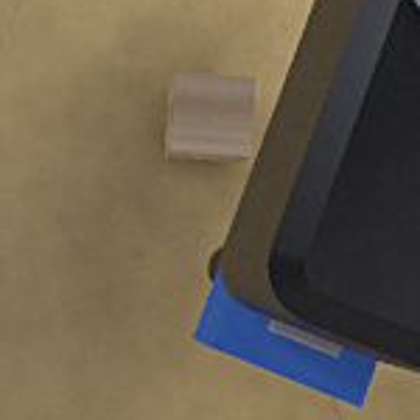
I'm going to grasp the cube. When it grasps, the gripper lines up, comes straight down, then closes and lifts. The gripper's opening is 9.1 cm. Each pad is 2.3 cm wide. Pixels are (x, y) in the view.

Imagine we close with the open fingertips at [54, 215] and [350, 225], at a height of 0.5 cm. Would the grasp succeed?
No.
